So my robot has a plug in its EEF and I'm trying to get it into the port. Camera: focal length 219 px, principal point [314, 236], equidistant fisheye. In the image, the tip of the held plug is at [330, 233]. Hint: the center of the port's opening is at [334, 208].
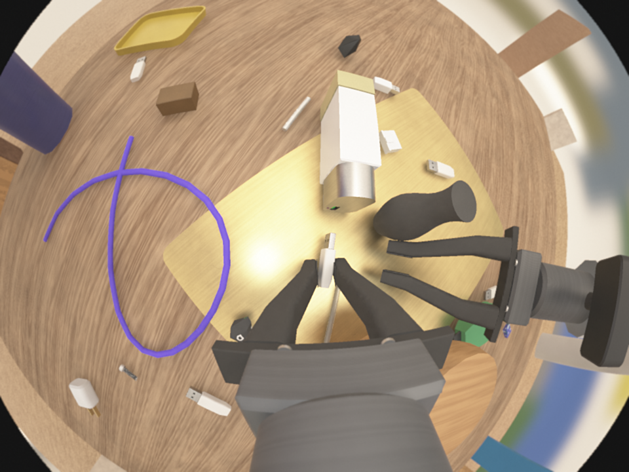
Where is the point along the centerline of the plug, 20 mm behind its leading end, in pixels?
[327, 260]
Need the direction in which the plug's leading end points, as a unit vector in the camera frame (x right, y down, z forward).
[0.15, -0.98, 0.16]
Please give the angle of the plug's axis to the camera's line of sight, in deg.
80
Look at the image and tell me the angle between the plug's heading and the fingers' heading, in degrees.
68
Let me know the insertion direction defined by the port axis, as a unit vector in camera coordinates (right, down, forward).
[0.03, -1.00, 0.09]
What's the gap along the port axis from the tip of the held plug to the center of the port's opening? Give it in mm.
20 mm
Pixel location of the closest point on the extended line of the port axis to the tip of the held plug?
[334, 233]
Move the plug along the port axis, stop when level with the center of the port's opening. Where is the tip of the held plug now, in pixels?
[331, 208]
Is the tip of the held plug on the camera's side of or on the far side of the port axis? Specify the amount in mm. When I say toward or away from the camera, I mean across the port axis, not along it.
Can't tell exactly from this view: probably between 6 mm to the camera's side and 9 mm to the far side. I'd look again from closer, or from another side.
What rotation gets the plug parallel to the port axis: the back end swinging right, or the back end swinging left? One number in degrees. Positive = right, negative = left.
6
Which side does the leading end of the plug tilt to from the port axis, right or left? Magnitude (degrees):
6 deg right
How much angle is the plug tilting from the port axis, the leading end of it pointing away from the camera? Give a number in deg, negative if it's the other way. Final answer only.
4
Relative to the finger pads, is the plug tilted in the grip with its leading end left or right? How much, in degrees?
11 deg right
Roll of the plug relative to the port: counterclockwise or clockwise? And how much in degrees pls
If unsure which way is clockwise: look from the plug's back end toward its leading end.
Can't tell exactly from this view: somewhere between 26 deg clockwise and 4 deg counterclockwise. I'd look again from closer, or from another side.
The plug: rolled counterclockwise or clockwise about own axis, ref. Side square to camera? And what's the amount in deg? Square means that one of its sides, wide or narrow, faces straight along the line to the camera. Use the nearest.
Can't tell exactly from this view: somewhere between 39 deg clockwise and 9 deg clockwise. A closer look or another angle would help.
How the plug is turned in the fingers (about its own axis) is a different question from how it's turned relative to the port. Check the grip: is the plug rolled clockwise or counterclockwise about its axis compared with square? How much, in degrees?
Hard to tell from this view: somewhere between 27 deg clockwise and 3 deg counterclockwise. A closer look or another angle would help.
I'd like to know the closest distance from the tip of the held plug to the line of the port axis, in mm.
3
